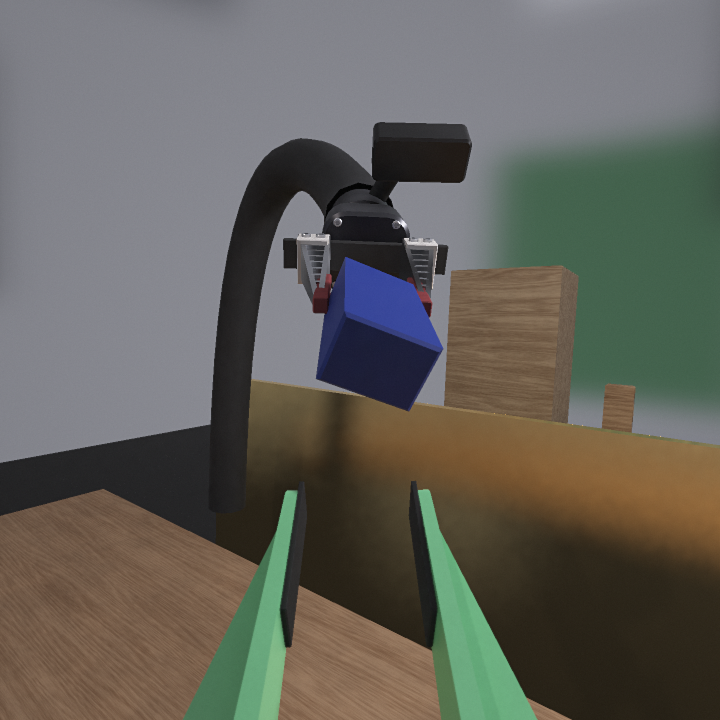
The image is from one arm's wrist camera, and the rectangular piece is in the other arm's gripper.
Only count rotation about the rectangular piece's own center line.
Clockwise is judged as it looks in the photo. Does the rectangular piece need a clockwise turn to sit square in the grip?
No
